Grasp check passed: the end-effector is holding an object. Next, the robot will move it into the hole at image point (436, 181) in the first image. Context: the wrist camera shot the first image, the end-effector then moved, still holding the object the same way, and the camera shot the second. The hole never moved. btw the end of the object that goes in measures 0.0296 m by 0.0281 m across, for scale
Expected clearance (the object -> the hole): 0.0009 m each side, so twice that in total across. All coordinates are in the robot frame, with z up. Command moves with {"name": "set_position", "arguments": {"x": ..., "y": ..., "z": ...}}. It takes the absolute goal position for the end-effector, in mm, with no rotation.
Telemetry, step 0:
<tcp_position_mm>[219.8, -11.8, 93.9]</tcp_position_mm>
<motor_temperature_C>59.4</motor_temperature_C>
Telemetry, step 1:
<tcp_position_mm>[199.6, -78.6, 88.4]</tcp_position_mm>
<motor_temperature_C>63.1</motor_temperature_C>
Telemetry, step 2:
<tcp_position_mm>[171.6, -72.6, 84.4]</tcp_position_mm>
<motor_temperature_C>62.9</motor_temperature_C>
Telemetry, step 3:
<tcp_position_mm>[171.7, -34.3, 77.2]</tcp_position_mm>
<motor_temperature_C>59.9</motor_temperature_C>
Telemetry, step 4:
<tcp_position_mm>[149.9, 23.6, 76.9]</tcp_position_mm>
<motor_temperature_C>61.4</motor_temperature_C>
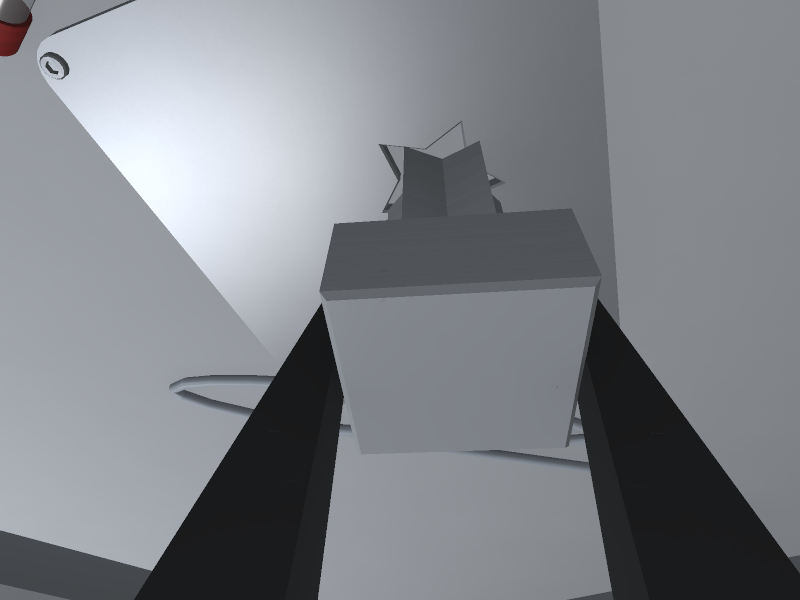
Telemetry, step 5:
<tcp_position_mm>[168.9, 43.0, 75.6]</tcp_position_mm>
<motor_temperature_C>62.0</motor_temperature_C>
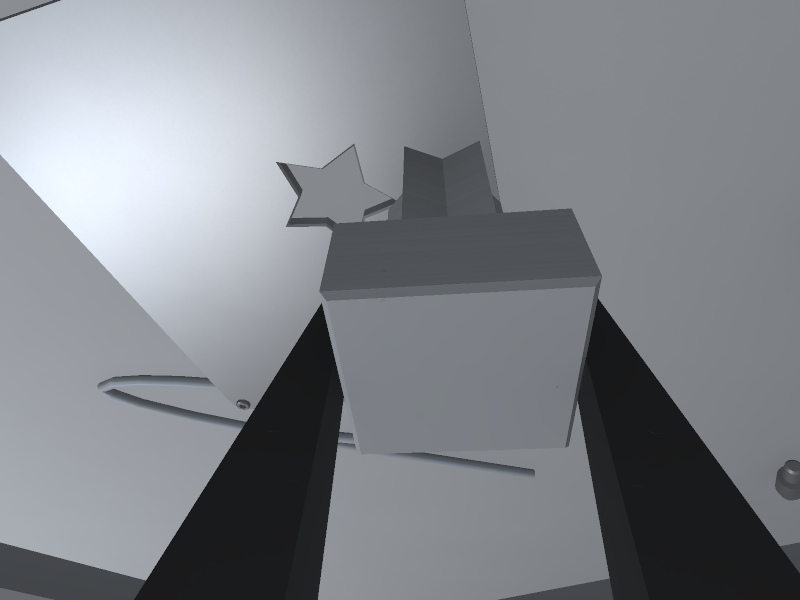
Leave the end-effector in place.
{"name": "set_position", "arguments": {"x": 168.9, "y": 43.0, "z": 75.6}}

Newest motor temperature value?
62.0 C

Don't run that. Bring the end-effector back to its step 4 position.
{"name": "set_position", "arguments": {"x": 149.9, "y": 23.6, "z": 76.9}}
